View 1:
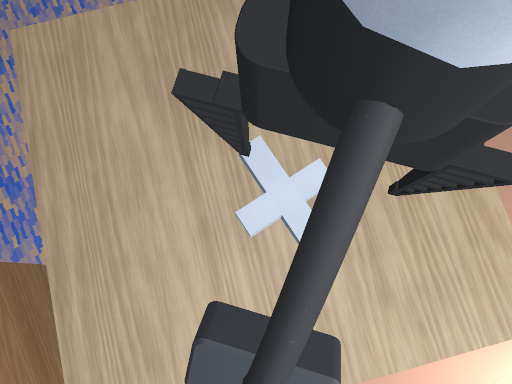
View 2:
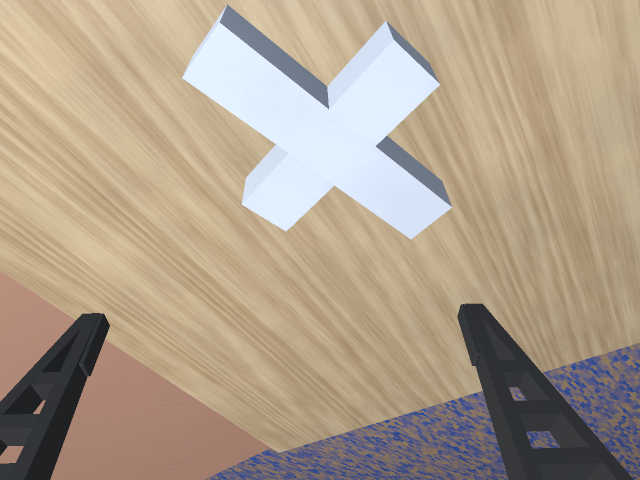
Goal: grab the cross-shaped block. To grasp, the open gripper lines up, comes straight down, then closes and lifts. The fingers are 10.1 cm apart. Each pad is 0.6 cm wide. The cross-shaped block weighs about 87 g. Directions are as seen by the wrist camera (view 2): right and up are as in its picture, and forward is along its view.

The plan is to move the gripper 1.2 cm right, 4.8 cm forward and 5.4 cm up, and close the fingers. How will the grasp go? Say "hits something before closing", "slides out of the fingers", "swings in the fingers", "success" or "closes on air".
closes on air

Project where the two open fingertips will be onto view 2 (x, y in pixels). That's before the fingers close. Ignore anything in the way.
(193, 158) and (453, 152)

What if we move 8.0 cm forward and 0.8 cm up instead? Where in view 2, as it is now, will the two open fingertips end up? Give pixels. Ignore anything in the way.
(186, 271) and (407, 266)

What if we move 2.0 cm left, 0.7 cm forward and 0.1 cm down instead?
(53, 319) and (386, 310)
